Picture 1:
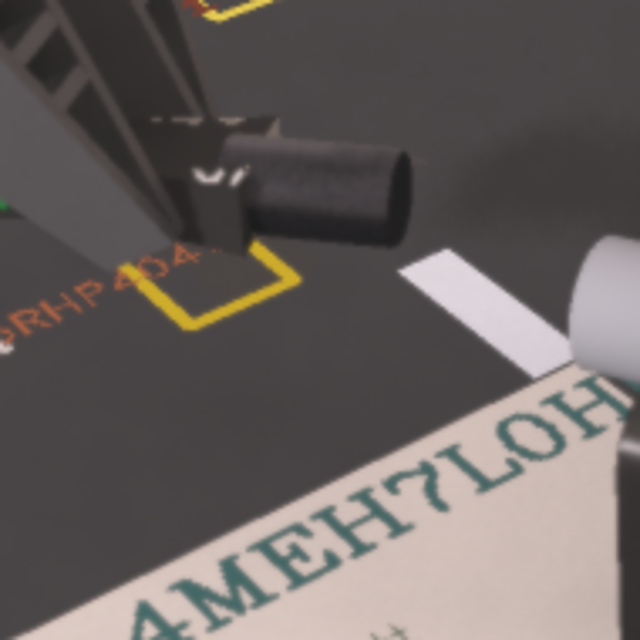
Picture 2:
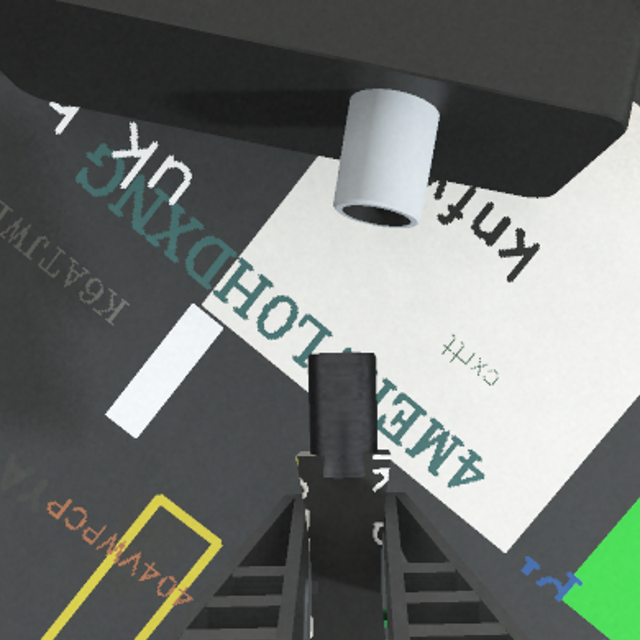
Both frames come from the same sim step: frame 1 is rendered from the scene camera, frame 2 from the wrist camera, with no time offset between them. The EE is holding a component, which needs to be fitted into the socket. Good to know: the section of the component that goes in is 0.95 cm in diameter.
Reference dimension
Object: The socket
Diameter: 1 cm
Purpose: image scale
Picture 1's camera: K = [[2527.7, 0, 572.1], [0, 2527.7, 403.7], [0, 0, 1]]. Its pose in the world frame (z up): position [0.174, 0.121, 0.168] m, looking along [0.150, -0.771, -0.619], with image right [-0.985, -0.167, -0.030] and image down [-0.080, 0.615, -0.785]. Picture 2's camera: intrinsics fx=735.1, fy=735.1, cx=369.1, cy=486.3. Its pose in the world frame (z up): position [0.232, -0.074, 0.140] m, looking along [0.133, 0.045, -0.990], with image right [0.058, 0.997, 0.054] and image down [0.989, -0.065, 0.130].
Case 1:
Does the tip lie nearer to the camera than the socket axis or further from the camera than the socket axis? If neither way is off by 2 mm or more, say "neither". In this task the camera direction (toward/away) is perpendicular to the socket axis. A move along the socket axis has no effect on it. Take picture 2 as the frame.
nearer
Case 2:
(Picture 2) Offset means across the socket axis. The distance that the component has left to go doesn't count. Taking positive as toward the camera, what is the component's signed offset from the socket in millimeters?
+6 mm
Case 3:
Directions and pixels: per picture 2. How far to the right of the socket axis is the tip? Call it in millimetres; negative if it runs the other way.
-2
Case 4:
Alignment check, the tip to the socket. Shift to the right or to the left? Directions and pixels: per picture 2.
right
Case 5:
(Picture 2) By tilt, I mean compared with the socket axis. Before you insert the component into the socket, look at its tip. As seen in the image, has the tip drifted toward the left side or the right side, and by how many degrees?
The left side, 11.0 degrees
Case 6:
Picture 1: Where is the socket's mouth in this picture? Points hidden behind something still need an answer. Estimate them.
(593, 301)
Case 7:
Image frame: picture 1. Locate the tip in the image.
(400, 199)
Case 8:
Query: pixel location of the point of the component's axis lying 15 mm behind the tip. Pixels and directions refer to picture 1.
(248, 184)
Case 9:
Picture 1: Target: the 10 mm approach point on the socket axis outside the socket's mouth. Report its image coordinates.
(495, 279)
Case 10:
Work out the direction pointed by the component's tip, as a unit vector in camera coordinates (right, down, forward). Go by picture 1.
[0.98, 0.11, -0.18]
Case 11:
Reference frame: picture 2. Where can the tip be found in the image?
(341, 354)
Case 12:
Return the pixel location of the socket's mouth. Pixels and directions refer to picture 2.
(376, 216)
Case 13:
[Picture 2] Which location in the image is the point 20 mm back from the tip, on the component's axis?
(345, 497)
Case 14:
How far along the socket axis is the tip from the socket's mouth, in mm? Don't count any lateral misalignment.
20 mm
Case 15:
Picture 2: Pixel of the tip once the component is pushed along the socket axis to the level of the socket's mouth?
(367, 204)
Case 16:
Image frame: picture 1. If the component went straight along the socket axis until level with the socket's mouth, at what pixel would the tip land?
(599, 241)
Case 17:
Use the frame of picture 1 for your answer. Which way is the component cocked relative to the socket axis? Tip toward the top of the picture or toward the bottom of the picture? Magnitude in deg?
6.6° up
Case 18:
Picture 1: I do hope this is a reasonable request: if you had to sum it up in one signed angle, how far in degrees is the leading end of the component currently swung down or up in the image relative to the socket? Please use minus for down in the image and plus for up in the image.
+6.6°
